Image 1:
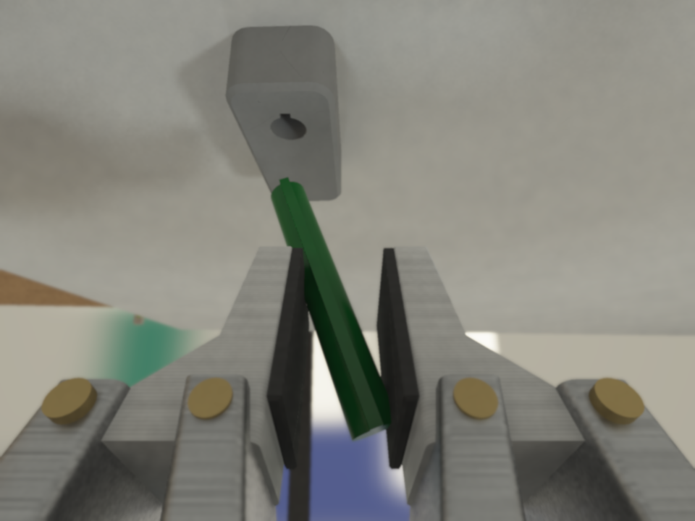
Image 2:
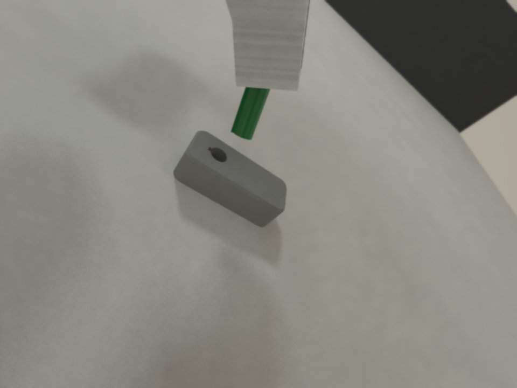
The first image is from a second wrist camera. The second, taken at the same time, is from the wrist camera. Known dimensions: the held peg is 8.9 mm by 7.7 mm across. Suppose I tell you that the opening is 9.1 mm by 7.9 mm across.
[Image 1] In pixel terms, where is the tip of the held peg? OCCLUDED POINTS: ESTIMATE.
[287, 194]
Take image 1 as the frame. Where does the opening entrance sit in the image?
[288, 129]
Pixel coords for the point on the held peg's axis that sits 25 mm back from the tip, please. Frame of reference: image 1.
[322, 289]
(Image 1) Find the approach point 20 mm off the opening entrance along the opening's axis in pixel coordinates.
[284, 211]
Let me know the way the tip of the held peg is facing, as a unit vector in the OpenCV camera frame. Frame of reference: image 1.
[-0.34, -0.80, 0.50]
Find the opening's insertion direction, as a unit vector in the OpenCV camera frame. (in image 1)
[0.00, -0.96, 0.28]
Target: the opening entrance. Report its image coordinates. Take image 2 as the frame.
[219, 154]
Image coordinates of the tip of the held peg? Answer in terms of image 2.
[242, 135]
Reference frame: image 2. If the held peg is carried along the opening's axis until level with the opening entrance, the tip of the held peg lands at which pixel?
[225, 158]
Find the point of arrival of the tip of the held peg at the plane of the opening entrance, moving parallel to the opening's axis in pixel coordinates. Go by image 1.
[290, 138]
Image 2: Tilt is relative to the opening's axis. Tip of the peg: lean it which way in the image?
Left
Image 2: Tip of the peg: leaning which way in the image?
Right
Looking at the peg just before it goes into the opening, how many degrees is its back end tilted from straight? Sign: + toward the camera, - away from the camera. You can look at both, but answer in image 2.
-19°
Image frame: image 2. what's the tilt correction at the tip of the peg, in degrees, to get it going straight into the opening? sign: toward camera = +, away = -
-19°
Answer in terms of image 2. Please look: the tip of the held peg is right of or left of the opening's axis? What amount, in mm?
3.1 mm right
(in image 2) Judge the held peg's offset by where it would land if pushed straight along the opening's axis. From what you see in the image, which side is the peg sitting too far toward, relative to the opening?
The right
